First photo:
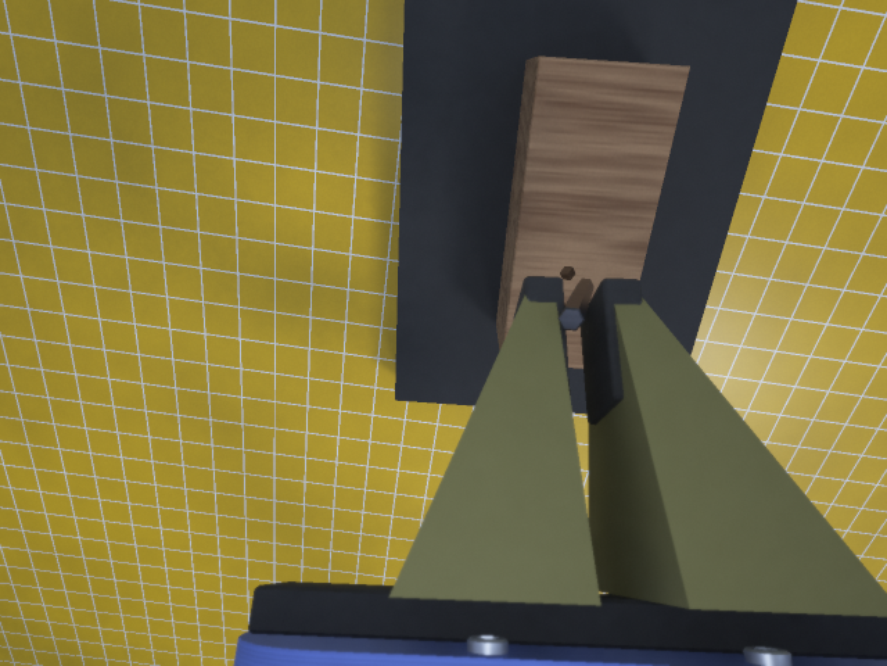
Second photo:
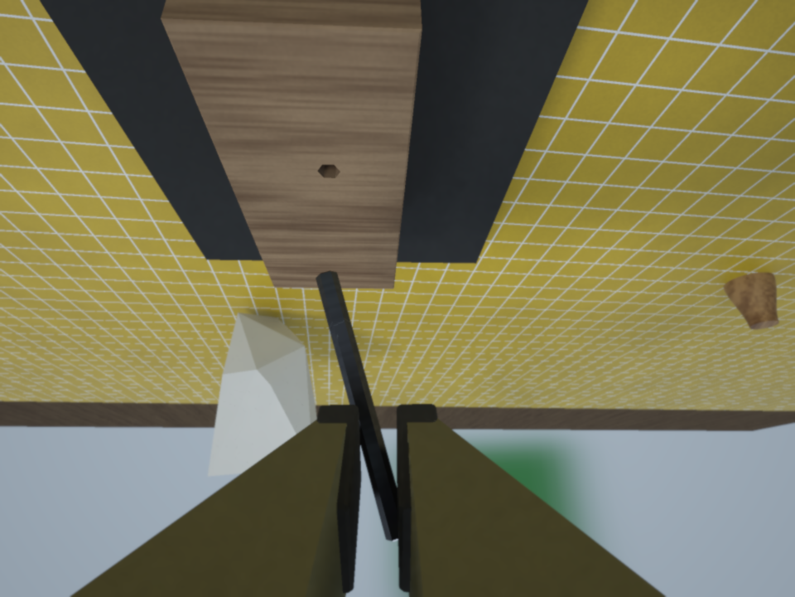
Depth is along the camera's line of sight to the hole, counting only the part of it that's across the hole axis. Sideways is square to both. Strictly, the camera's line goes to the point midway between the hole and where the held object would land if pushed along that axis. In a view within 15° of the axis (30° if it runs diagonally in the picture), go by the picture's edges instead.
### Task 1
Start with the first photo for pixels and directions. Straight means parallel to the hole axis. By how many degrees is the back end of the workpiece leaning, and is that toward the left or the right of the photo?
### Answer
6°, toward the left.

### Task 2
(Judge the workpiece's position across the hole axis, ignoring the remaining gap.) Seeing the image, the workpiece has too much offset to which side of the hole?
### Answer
The right

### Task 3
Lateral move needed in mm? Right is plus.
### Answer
-2.4 mm

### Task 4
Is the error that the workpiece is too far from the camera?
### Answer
No

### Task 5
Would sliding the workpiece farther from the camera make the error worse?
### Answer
No

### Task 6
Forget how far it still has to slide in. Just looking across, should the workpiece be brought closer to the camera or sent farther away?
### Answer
farther away

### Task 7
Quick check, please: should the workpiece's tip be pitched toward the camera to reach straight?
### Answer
Yes

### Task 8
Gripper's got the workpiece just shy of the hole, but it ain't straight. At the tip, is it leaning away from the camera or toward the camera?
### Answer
Away

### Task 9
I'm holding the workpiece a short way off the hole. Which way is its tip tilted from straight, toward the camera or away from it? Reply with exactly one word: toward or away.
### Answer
away
